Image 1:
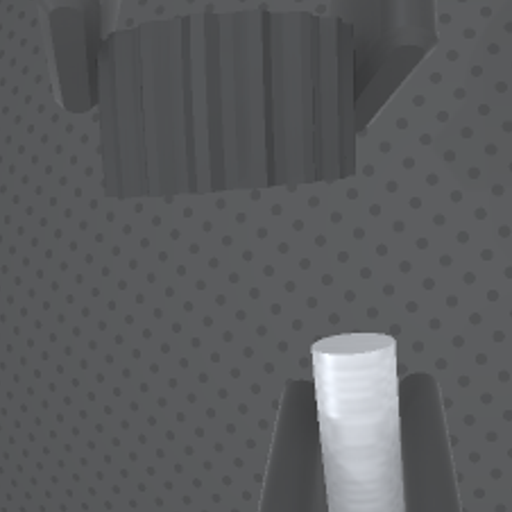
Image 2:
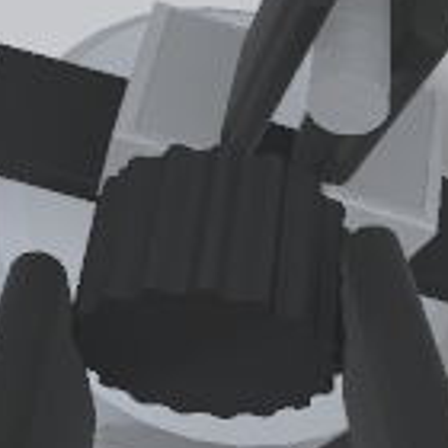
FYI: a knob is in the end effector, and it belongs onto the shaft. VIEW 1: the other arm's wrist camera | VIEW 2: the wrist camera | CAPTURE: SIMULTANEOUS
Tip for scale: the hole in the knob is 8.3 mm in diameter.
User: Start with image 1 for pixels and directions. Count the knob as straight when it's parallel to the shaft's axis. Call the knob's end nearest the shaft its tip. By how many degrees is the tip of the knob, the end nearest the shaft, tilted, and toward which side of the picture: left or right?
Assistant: 2° to the left

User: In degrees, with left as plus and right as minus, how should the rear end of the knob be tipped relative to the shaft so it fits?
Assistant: +2°

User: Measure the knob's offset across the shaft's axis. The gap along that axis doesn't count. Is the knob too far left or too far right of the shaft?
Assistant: left

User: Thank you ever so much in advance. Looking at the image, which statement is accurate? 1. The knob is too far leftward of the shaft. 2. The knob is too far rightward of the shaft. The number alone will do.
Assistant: 1

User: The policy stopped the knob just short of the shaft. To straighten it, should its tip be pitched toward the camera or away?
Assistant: Its tip should be pitched toward the camera.

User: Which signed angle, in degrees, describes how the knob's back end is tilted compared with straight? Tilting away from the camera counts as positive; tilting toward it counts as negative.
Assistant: -5°

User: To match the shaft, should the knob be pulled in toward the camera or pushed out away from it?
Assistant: Pushed out
